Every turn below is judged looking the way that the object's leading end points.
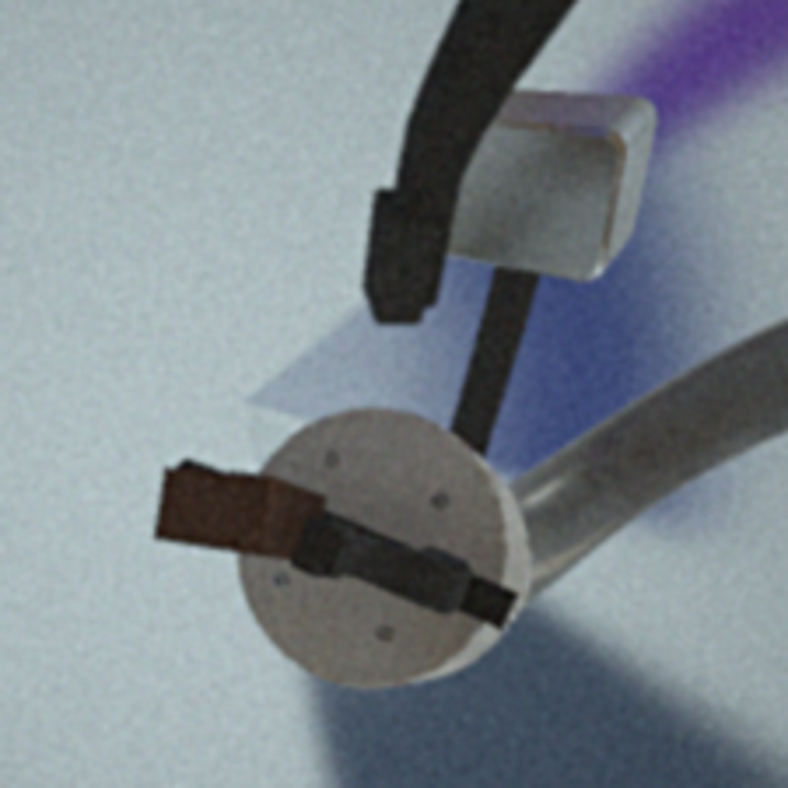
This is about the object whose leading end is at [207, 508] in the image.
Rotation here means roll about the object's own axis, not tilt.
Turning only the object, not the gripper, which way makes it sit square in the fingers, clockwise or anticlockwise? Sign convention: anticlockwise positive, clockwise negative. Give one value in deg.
16

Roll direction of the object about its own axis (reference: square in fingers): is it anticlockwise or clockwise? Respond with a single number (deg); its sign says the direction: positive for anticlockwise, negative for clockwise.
-16
